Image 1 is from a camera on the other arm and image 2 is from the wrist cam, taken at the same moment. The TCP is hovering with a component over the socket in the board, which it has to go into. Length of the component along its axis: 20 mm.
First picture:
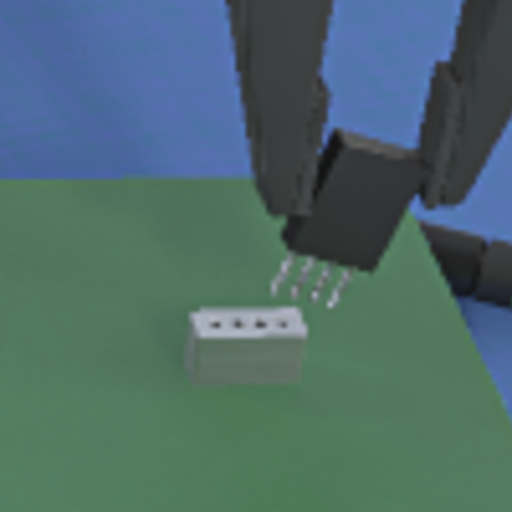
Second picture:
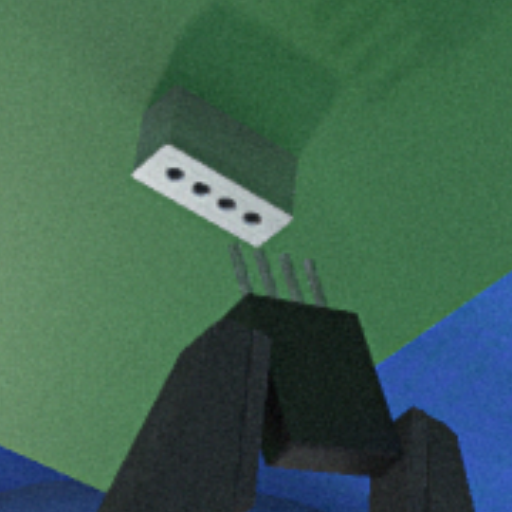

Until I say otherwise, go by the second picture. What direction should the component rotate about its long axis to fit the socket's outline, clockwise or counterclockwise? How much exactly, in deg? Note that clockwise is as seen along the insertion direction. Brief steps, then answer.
Across its tip, its midline runs from (229, 245) to (312, 262)
Matched to the socket, that would run from (230, 244) to (310, 264)
So it's rolled about 3° counterclockwise
Answer: clockwise, 3 degrees
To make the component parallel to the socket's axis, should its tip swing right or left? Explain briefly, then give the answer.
Tip at (271, 254)
20 mm back along its center line: (336, 460)
If it were straight, that would be at (250, 451)
The difference has a component of 87.1 px right
At about 13.21 px/mm, that's 87.1 / 13.21 = 6.6 mm
Its back end leans asin(6.6 / 20) = 19° that way, so its tip points left
Answer: right
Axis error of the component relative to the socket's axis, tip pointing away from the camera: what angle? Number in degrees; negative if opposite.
-5
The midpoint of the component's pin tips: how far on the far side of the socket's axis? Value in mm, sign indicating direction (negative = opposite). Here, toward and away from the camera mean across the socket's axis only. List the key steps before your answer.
The second picture: tip at (271, 254), socket at (213, 197)
The first picture: tip at (302, 299), socket at (249, 323)
Let g be the gap along the axis, d the offset away from the second picture's camera, and s the offset to the right in the second picture
s ≈ 5.2 mm
In the second picture it looks 4.0 mm out along the axis: 0.74 g + 0.68 d - 0.02 s = 4.0
In the first picture it looks 3.6 mm out along the axis: 0.8 g - 0.37 d + 0.47 s = 3.6
Solving: g = 2.8 mm, d = 3.0 mm
Answer: 3.0
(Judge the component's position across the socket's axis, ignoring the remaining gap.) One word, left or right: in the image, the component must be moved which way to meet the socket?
left
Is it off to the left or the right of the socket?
right
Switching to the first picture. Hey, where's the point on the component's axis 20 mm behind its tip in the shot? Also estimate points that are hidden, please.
(381, 147)
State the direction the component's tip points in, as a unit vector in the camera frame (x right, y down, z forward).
[-0.40, 0.80, 0.45]
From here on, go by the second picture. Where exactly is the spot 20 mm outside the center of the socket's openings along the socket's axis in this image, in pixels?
(187, 391)
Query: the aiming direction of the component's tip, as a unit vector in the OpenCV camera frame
[-0.34, -0.82, 0.46]
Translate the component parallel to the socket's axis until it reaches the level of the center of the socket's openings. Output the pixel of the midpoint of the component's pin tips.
(274, 228)
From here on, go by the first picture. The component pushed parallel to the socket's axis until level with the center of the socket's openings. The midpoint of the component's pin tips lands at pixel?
(299, 319)
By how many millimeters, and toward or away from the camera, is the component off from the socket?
2.3 mm away from the camera.
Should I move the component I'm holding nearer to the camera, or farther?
I should move it nearer.
